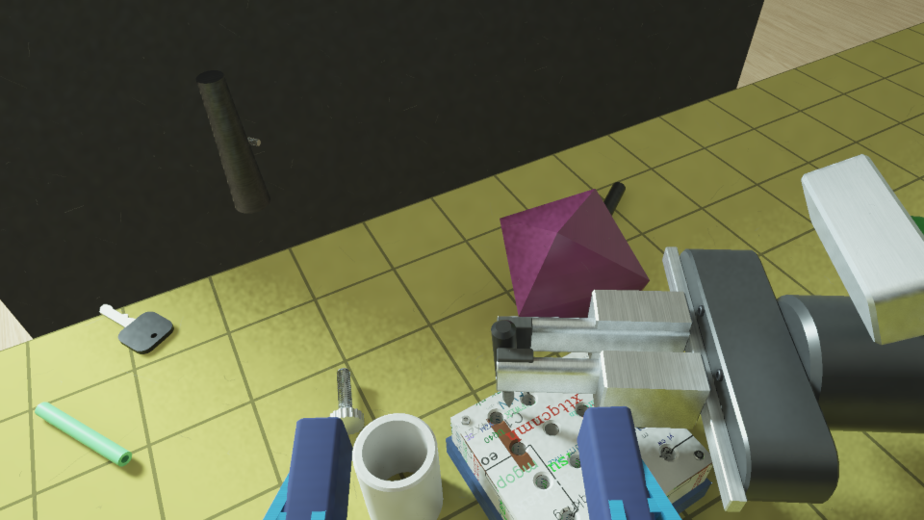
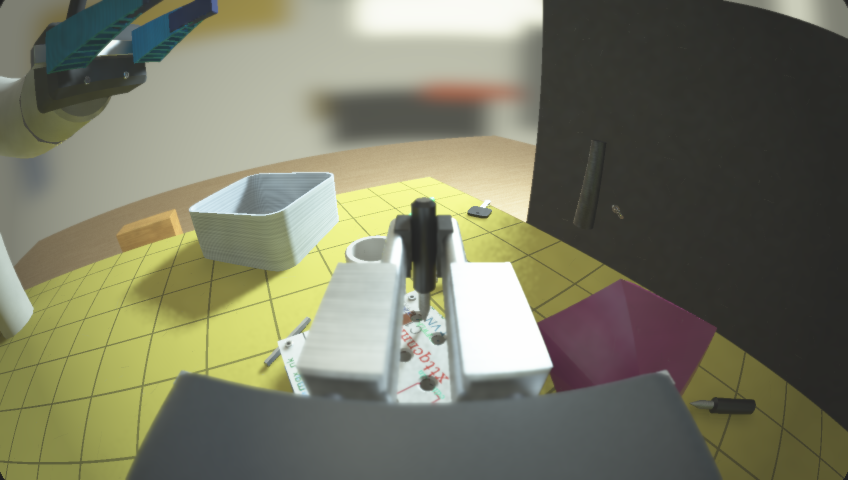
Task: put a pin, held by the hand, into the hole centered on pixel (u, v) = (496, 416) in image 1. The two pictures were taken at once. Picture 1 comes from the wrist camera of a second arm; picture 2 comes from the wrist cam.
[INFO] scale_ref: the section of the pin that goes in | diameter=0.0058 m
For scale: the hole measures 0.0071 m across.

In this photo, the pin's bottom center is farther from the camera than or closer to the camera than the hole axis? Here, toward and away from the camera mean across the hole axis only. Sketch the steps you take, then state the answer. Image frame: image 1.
Image 1: bottom at [509, 407], hole at [496, 416]
Image 2: bottom at [424, 321], hole at [416, 316]
Let g be the gap along the axis, d the offset away from image 1's camera, and s the offset to the right in image 1
s ≈ 6.1 mm
In image 1 it looks 4.8 mm out along the axis: 0.51 g + 0.86 d - 0.02 s = 4.8
In image 2 it looks -2.7 mm out along the axis: 0.73 g - 0.04 d - 0.68 s = -2.7
Solving: g = 2.2 mm, d = 4.4 mm
Answer: Farther
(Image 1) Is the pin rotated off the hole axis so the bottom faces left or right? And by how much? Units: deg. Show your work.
Bottom at [509, 407]
50 mm back along its center line: [504, 346]
If it were straight, that would be at [512, 345]
The difference has a component of 7.6 px left
At about 2.28 px/mm, that's 7.6 / 2.28 = 3.3 mm
Its top leans asin(3.3 / 50) = 4° that way, so its bottom points right
Answer: 4° right
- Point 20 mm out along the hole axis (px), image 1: [497, 394]
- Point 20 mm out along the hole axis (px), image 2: [416, 286]
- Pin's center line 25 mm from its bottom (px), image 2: [424, 280]
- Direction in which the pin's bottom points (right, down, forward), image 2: [0.01, 0.91, 0.41]
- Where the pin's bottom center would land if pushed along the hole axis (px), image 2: [424, 324]
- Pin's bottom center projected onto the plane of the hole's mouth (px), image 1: [509, 409]
